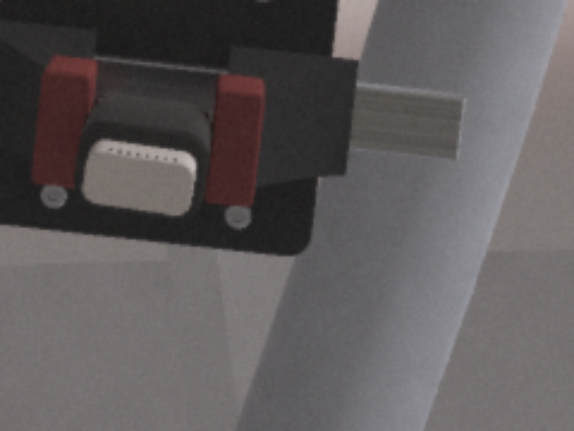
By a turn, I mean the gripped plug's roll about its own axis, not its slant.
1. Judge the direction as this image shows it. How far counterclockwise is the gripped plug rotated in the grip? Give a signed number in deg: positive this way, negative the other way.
-2
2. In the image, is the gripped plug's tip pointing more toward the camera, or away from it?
Toward
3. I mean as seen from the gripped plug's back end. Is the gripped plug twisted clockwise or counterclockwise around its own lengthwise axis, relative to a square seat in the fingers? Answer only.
Counterclockwise
